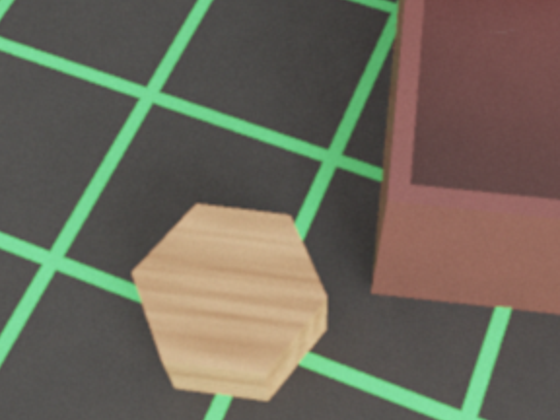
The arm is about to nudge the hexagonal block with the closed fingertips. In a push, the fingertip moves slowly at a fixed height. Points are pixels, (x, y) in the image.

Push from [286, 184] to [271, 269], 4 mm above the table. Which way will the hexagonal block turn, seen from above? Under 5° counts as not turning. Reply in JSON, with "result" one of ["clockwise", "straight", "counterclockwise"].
{"result": "clockwise"}
